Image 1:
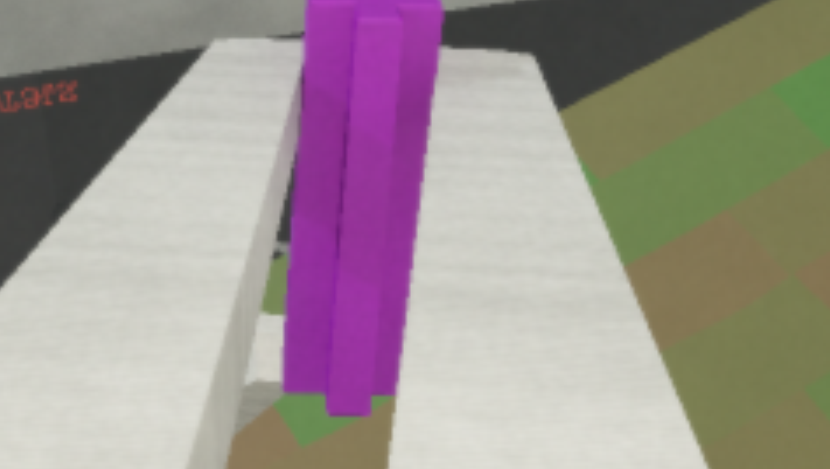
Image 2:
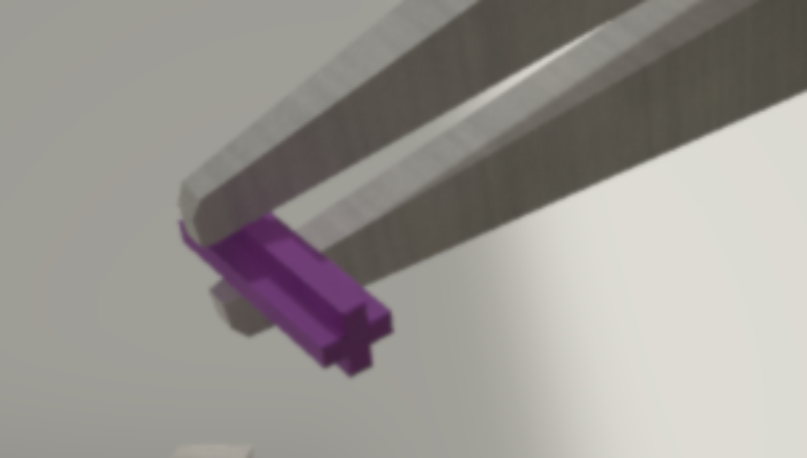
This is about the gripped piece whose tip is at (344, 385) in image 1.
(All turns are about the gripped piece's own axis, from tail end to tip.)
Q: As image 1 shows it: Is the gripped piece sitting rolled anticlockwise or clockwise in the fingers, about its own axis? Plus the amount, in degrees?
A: anticlockwise, 9 deg
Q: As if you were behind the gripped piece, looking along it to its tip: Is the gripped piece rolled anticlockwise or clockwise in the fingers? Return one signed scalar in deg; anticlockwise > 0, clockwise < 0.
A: +9
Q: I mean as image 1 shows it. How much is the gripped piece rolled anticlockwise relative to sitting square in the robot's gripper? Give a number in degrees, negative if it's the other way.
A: +9
